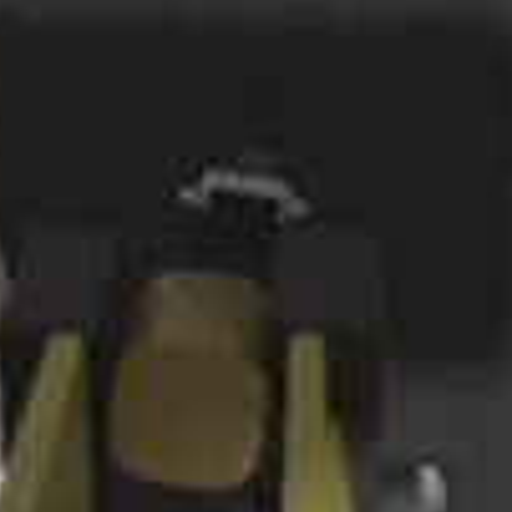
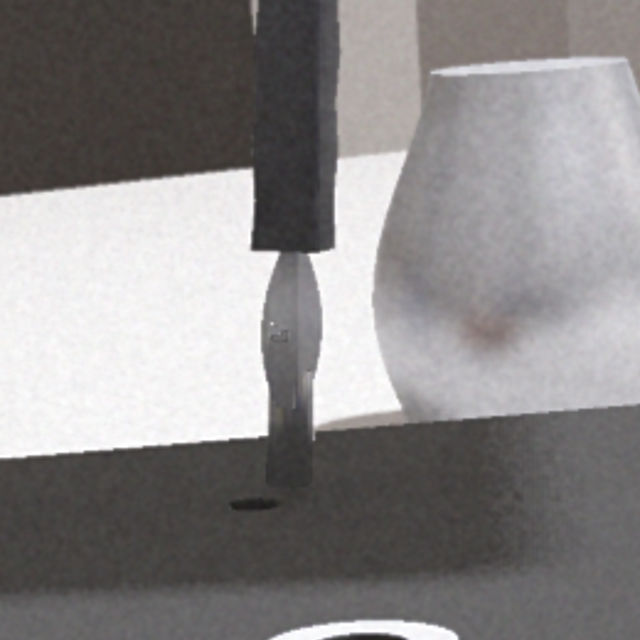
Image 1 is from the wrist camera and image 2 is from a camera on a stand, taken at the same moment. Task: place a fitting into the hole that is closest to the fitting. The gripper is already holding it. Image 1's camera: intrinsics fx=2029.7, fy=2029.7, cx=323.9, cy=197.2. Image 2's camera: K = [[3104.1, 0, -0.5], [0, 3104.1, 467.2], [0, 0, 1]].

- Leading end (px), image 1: (255, 165)
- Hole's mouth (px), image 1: (267, 184)
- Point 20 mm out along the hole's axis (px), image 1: (265, 258)
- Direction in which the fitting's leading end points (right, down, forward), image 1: [0.05, -0.30, 0.95]
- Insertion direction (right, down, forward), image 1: [-0.02, -0.37, 0.93]
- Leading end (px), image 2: (289, 484)
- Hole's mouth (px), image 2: (254, 504)
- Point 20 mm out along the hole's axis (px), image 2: (237, 239)
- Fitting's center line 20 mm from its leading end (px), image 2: (294, 218)
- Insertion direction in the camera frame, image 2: [0.08, 0.98, 0.17]
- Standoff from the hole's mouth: 1.1 mm
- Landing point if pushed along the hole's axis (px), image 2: (290, 499)
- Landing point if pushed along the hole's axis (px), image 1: (255, 162)
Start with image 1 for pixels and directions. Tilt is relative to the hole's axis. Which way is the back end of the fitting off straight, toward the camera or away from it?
Toward the camera, by 4°.
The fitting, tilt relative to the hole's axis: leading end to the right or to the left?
Right
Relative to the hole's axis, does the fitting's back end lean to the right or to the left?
Left
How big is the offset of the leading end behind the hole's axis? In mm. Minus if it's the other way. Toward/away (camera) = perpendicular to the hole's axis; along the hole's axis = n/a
-2.5
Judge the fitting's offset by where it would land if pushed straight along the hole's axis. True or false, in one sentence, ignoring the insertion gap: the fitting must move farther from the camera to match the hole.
True, it must move farther from the camera.
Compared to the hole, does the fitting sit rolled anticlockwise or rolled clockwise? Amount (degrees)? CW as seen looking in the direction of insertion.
Unclear from this view: somewhere between 32° clockwise and 4° clockwise. A closer look or another angle would help.
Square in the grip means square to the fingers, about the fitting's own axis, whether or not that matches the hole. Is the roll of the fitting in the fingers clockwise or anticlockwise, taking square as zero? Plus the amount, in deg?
Unclear from this view: probably between 14° clockwise and 15° anticlockwise. I'd look again from closer, or from another side.
